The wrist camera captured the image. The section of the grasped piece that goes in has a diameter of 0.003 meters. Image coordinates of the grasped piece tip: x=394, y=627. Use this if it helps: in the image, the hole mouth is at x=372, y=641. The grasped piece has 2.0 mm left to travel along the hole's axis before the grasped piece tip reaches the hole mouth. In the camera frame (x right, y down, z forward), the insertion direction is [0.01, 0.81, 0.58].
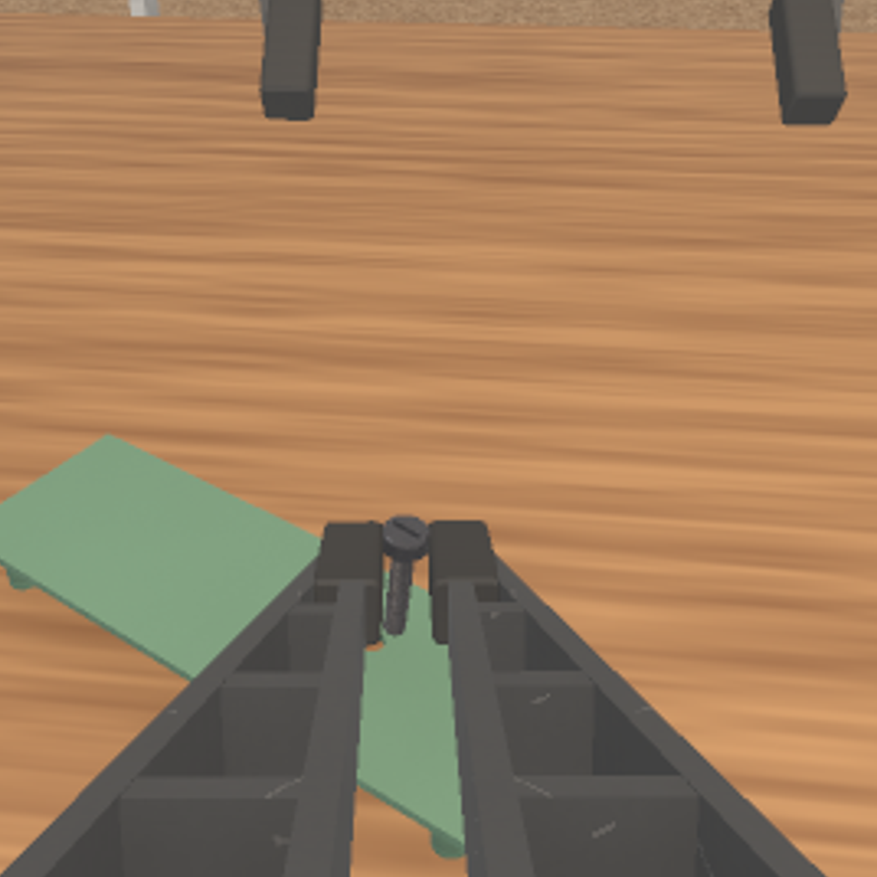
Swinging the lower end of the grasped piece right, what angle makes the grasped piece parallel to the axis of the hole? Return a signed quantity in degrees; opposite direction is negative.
5

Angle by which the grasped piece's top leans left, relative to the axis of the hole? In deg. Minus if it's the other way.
-5

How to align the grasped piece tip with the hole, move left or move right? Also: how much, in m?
0.0028 m left

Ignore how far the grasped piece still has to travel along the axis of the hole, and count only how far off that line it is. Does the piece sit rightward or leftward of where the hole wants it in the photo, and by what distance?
Rightward, 2.8 mm

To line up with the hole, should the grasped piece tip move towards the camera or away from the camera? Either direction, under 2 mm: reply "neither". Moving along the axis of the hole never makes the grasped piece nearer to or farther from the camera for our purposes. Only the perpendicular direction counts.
neither

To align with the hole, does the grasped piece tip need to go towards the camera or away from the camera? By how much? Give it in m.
0.0005 m towards

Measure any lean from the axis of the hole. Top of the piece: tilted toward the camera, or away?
Toward

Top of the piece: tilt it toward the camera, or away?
Away

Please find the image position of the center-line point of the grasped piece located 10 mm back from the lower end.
x=401, y=575

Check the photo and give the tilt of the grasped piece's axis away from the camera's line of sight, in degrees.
40

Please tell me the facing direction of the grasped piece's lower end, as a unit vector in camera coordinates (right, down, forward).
[-0.08, 0.77, 0.64]

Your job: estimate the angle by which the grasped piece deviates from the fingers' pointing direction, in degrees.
63

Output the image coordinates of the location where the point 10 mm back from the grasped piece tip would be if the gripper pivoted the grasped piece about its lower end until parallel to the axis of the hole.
x=393, y=571

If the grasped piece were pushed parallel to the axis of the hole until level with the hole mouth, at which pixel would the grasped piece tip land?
x=394, y=638
